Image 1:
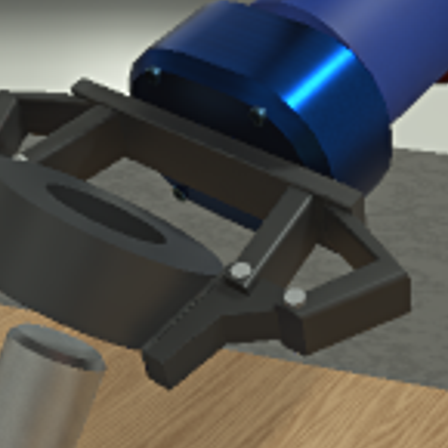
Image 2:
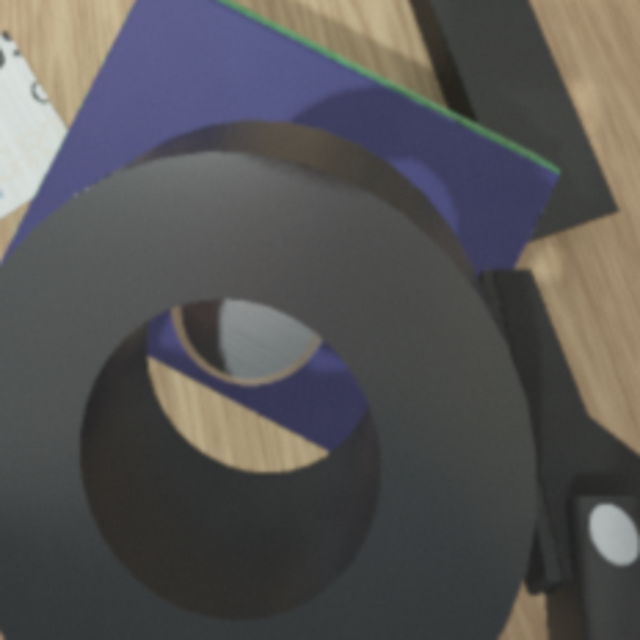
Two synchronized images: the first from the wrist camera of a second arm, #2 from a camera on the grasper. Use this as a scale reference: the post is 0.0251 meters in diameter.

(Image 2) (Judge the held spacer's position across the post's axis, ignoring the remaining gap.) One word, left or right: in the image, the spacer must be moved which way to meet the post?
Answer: left
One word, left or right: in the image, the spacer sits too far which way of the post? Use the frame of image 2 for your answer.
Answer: right
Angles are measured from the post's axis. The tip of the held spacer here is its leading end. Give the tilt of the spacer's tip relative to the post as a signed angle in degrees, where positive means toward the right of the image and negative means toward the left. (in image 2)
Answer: +5.2°
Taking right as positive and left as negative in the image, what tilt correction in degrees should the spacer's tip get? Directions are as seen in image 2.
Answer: -5.2°
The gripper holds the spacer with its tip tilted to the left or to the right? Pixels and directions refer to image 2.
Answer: The tip is tilted to the right.
